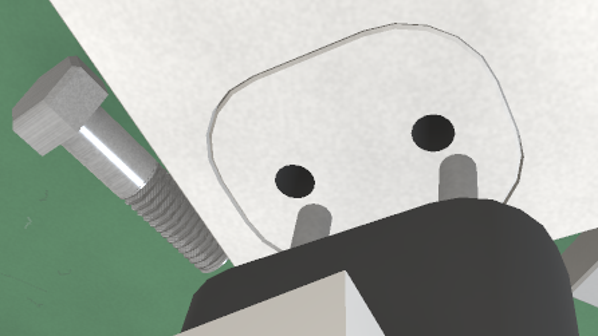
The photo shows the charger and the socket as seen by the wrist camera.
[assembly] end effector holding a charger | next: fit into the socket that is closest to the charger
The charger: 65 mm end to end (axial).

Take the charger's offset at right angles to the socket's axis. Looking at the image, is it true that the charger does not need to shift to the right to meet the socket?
Yes
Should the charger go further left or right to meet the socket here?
left
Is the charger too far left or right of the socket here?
right
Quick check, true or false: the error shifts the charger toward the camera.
False
